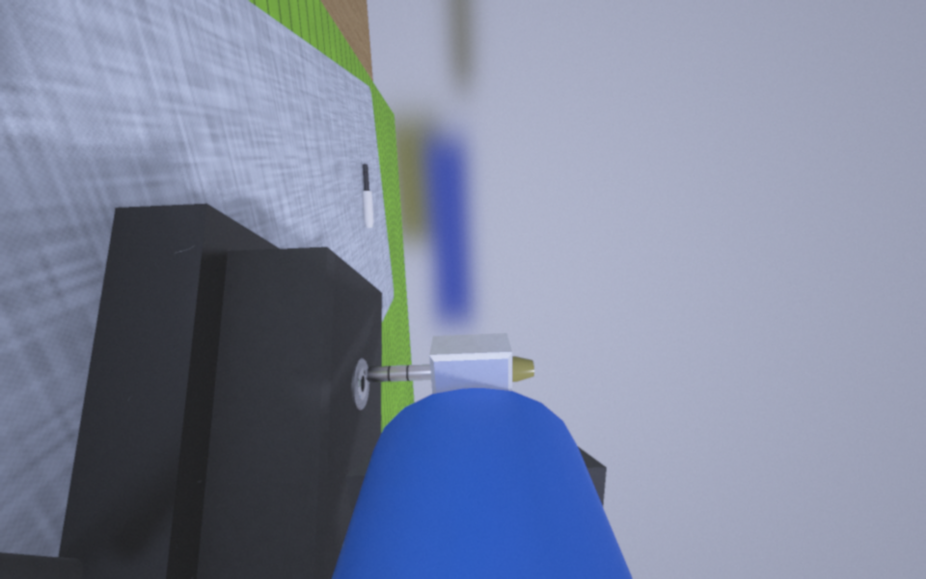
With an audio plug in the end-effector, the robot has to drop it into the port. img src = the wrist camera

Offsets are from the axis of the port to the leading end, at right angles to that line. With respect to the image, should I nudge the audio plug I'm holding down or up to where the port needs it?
down
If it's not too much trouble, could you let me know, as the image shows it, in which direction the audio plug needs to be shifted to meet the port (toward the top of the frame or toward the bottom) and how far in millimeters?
Toward the bottom of the frame, 4 mm
